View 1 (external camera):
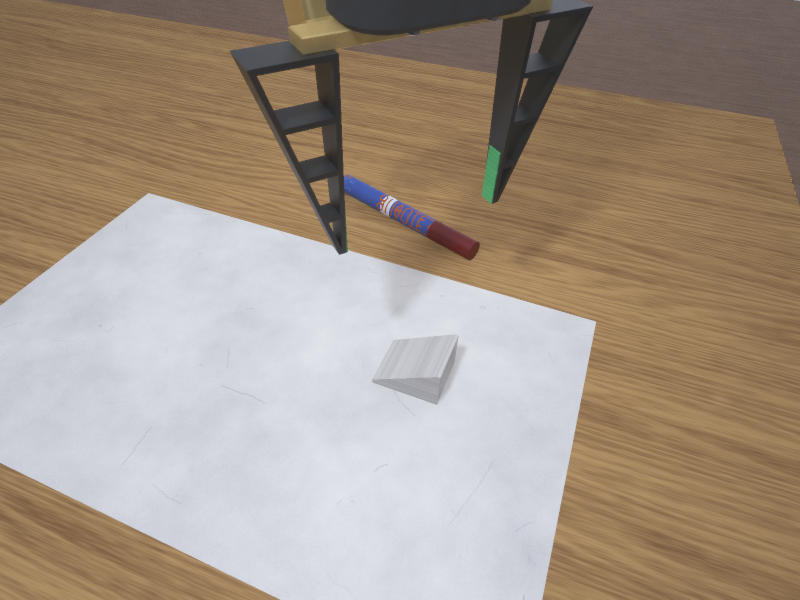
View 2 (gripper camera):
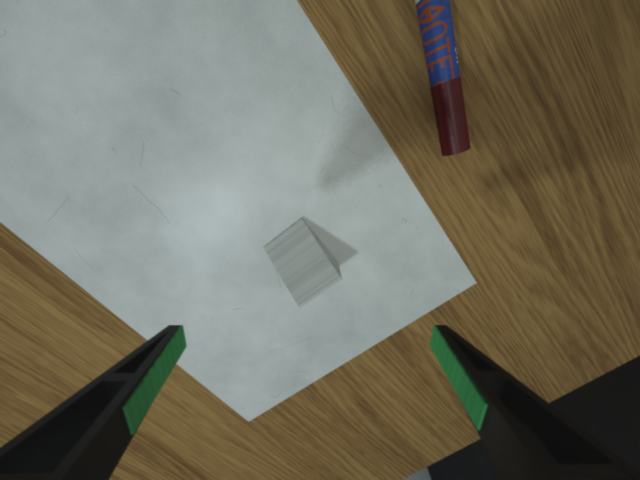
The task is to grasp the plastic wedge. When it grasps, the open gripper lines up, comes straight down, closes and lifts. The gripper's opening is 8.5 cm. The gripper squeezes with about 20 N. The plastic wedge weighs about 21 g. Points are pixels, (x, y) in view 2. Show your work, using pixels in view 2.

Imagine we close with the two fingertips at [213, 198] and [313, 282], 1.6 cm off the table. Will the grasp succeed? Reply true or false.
Way in: a finger hits the plastic wedge at [311, 296].
Answer: false
